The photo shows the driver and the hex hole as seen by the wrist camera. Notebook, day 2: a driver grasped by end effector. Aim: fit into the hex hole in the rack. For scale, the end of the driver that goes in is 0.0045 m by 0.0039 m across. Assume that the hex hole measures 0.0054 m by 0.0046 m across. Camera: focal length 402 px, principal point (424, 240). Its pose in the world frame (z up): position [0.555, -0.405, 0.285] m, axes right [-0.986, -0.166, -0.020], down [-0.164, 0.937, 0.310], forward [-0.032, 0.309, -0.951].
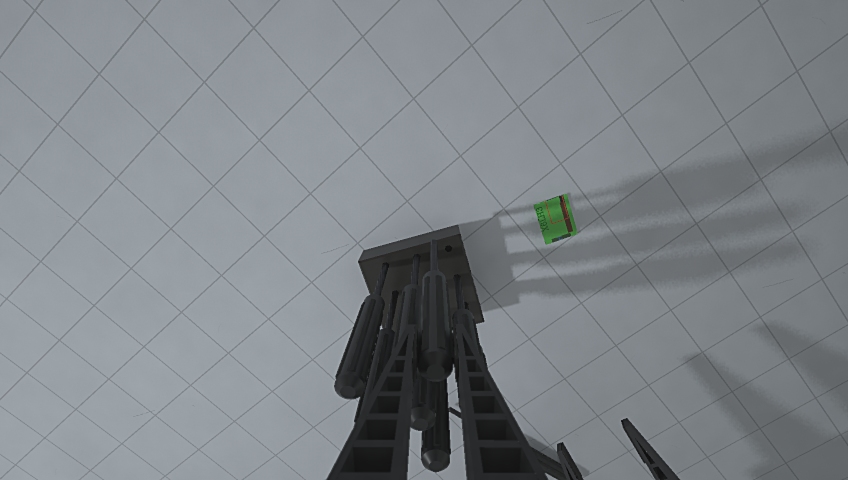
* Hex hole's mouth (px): (448, 248)
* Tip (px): (433, 242)
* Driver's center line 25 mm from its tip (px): (433, 255)
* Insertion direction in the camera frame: [0.02, -0.31, 0.95]
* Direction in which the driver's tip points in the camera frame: [0.02, -0.31, 0.95]
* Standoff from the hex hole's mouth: 10.9 mm
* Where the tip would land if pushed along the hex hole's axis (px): (433, 237)
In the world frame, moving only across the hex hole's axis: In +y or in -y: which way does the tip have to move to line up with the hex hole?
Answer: +y
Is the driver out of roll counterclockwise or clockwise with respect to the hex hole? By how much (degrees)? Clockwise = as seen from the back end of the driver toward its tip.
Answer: Can't tell exactly from this view: somewhere between 45° clockwise and 7° clockwise. I'd look again from closer, or from another side.
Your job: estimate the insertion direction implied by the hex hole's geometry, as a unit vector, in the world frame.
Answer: [0.00, 0.00, -1.00]
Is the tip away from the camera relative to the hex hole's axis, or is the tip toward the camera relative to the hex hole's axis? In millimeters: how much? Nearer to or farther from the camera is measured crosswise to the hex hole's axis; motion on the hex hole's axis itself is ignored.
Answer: 9.0 mm toward
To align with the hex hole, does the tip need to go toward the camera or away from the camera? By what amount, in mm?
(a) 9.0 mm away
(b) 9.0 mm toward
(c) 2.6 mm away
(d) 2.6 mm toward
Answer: a
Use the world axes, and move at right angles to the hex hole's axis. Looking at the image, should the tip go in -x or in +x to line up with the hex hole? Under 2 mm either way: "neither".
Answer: -x
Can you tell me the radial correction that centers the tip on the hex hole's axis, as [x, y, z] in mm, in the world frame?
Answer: [-11.5, 6.5, 0.0]
